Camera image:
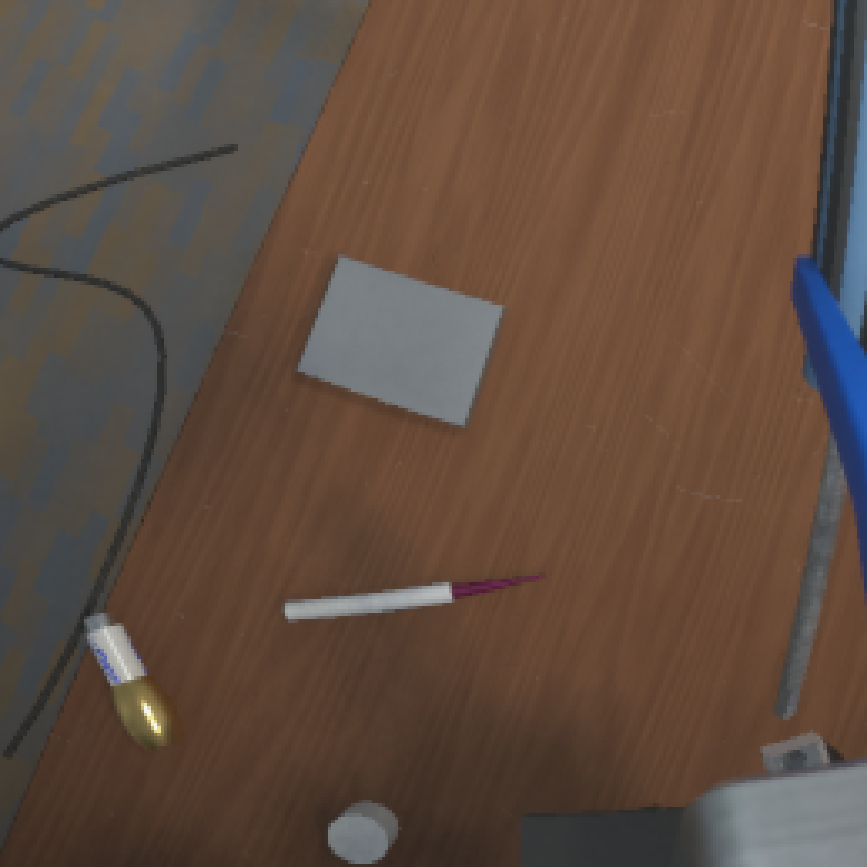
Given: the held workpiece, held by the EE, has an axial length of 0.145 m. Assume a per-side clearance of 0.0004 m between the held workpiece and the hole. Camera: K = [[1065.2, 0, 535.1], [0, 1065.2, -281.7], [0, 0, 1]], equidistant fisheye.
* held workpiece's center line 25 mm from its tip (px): (803, 630)

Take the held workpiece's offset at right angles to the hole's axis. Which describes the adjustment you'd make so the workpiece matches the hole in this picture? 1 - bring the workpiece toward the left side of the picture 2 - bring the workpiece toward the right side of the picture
1

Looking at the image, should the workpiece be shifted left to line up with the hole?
Yes

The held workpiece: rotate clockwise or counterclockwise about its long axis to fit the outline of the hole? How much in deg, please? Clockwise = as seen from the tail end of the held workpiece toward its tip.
Can't tell exactly from this view: probably between 38.0° clockwise and 4.0° counterclockwise. I'd look again from closer, or from another side.

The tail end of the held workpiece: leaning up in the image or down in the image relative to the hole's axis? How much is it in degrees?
16.2° up
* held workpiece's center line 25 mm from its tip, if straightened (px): (741, 676)

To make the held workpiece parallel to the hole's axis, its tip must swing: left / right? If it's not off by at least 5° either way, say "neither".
right

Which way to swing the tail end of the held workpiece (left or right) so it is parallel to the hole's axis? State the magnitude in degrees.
24.7° left
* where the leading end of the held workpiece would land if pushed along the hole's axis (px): (797, 723)
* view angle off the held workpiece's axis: 36.8°
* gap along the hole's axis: 9.5 mm
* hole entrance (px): (792, 760)

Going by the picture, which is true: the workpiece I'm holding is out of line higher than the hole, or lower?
higher

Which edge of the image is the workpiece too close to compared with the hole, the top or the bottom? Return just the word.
top
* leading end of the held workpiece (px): (783, 711)
